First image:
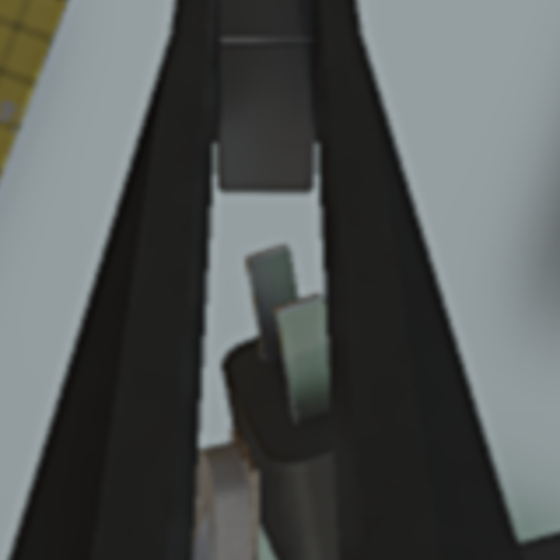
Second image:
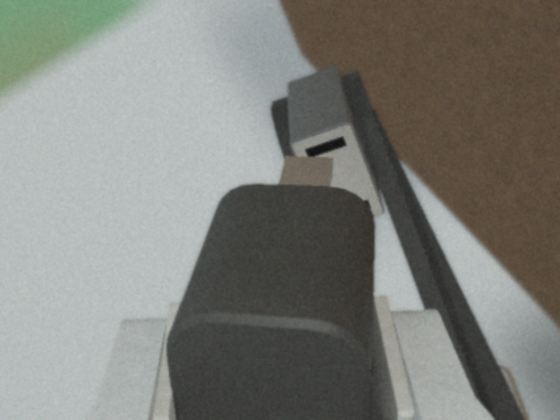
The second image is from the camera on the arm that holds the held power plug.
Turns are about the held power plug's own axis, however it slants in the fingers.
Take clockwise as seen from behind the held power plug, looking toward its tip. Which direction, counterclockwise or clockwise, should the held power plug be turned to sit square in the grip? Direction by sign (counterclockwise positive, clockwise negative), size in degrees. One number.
0
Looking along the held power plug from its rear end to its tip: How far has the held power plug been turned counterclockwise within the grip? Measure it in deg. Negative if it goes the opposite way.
0
